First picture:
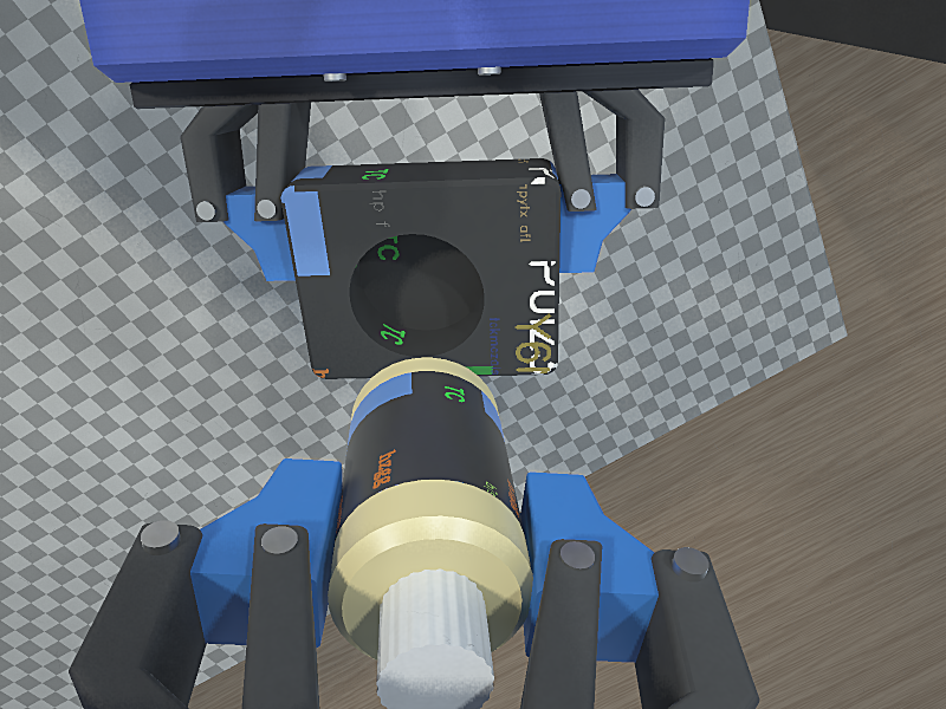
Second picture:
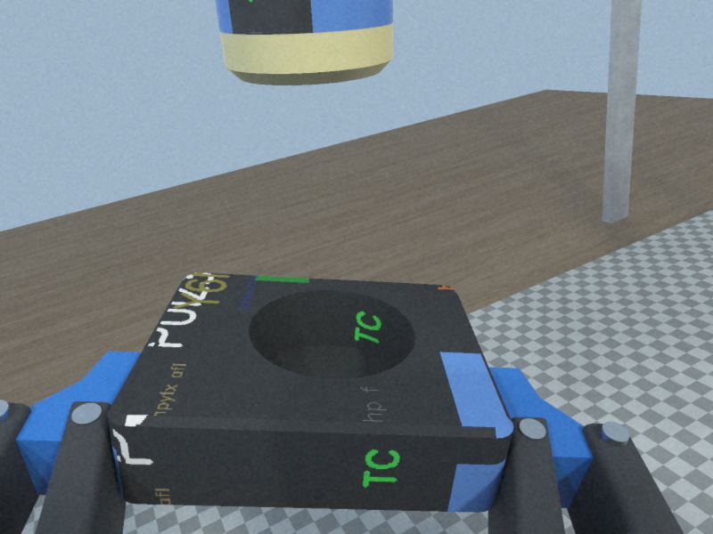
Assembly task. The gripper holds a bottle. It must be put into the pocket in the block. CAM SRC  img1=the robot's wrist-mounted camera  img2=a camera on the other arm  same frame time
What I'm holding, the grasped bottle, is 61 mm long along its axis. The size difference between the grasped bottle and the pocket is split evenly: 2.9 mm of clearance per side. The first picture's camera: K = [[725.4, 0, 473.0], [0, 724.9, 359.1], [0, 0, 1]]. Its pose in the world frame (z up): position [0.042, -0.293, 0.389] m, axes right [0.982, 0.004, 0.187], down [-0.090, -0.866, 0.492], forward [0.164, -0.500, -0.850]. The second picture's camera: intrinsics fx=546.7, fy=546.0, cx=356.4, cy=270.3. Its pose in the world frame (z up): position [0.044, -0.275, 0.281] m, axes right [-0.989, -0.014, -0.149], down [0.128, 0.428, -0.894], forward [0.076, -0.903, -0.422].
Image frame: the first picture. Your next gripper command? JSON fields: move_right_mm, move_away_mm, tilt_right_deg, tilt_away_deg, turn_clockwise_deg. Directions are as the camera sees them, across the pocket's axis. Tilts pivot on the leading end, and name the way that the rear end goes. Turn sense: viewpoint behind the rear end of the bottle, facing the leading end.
{"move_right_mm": -6.8, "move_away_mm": -0.9, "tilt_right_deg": -6, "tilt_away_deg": 4, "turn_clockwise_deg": 0}
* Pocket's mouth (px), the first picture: (416, 298)
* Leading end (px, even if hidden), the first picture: (425, 417)
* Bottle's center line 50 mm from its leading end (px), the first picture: (433, 616)
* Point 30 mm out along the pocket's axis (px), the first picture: (402, 358)
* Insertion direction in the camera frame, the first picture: [0.03, -0.50, 0.87]
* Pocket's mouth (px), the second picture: (332, 328)
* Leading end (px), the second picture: (310, 72)
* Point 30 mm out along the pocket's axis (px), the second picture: (341, 186)
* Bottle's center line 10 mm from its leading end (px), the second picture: (305, 7)
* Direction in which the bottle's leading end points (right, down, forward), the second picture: [0.04, 0.88, 0.47]
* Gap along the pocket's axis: 48.7 mm
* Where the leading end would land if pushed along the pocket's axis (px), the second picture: (302, 320)
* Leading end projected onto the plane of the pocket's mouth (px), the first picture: (443, 306)

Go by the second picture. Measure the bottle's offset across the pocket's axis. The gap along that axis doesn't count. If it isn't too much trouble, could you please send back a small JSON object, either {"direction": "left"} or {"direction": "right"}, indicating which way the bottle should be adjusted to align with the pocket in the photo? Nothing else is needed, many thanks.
{"direction": "right"}

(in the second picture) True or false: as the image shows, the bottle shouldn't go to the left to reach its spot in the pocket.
True

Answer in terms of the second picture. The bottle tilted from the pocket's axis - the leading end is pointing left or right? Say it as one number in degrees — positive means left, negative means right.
-7

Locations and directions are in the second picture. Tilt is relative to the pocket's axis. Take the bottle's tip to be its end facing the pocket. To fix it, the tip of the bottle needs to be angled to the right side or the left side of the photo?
It needs to be angled to the left side.
